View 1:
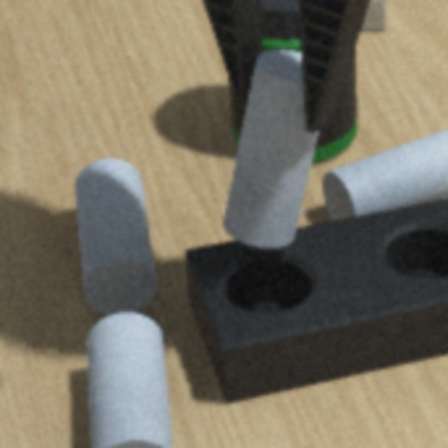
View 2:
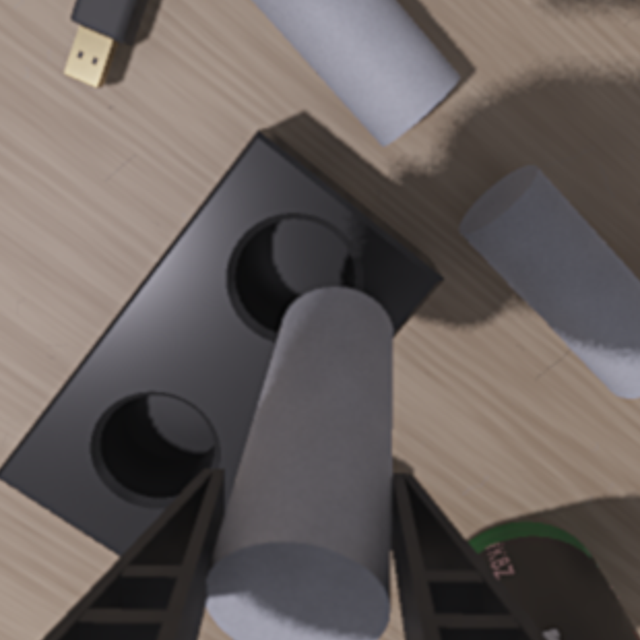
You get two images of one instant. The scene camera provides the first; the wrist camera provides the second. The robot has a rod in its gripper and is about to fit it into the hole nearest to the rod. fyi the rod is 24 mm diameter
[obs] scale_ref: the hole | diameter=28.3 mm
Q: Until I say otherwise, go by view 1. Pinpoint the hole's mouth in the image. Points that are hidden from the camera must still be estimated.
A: (268, 282)
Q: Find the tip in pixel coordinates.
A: (258, 229)
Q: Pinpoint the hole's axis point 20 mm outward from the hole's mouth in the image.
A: (265, 233)
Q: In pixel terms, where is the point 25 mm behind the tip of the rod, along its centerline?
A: (273, 162)
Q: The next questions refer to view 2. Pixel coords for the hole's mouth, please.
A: (294, 280)
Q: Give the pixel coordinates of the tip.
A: (337, 335)
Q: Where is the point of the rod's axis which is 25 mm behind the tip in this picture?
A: (325, 416)
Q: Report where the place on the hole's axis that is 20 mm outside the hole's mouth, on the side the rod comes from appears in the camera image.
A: (289, 307)
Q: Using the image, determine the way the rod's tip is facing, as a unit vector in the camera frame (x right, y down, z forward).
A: [0.09, -0.45, 0.89]
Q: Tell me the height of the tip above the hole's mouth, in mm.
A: 12
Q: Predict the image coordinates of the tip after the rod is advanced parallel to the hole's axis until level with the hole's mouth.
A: (336, 316)
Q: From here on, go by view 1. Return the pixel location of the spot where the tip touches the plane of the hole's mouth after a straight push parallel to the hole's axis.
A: (260, 258)
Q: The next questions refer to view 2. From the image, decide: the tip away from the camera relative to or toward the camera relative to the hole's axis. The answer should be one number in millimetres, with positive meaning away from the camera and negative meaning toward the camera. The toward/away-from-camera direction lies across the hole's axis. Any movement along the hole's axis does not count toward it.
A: 8
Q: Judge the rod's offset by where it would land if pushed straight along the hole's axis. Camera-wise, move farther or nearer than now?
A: Nearer
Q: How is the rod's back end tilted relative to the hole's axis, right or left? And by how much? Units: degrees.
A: 5.0 deg left
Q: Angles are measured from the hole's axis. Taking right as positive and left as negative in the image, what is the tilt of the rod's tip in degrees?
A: 5.0°
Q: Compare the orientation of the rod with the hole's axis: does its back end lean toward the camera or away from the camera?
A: away
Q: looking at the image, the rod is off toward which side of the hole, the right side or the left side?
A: the right side
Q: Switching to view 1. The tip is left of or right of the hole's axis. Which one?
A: left
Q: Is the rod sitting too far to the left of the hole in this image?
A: Yes
